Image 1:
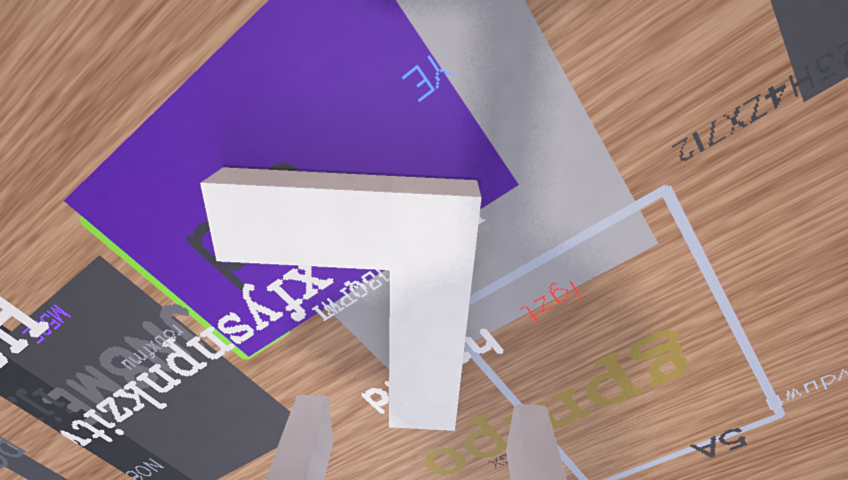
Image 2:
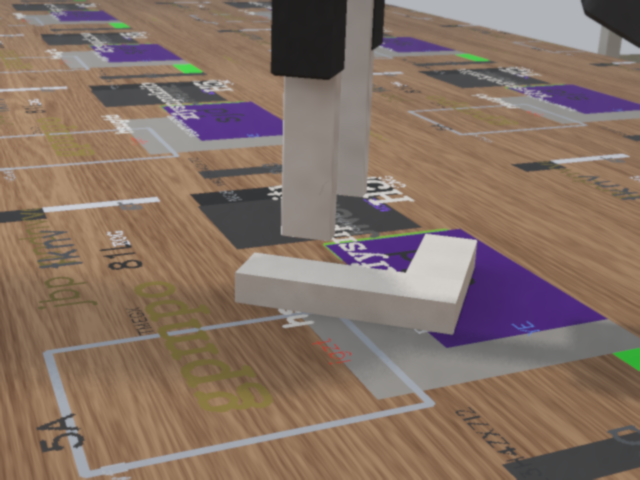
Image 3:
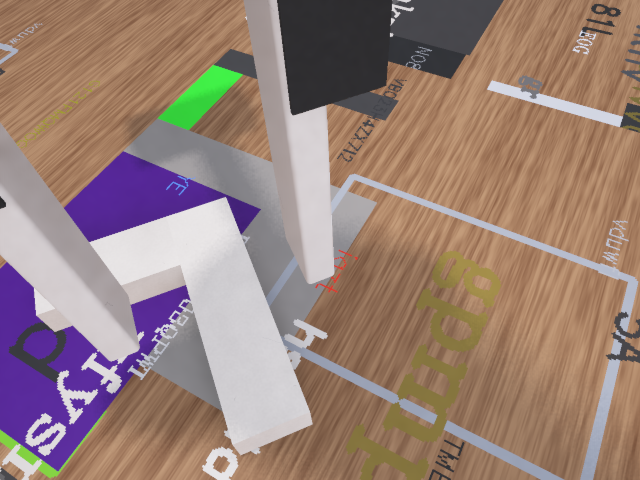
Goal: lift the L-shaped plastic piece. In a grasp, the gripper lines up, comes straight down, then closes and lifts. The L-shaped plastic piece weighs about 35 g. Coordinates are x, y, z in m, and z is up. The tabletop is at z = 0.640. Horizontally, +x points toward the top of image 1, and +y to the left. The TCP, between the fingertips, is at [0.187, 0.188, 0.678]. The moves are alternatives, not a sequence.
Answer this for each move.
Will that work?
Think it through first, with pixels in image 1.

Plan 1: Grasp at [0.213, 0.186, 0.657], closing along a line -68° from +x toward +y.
Open fingertips: [354, 319] and [511, 270]
Their height above the table: 0.017 m
Way in: clear.
Between the pads: nothing. They close 0.005 m short of it.
Answer: No

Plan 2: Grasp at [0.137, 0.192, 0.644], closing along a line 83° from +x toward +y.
Open fingertips: [353, 433] and [473, 446]
Their height above the table: 0.004 m
Way in: clear.
Between the pads: nothing. They close 0.007 m to the side of it.
Answer: No

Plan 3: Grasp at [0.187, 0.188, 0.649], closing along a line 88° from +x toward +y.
Open fingertips: [351, 344] and [495, 350]
Their height above the table: 0.009 m
Way in: clear.
The fingers overlap it by 0.004 m from their tips.
Width at the pads: 0.022 m
Once gripped, the pads press on it head-on.
Weight: about 35 g
Center of mass: [387, 284], 0.025 m horizontally from the middle of where it's gripped
The pads can hold that.
Answer: Yes
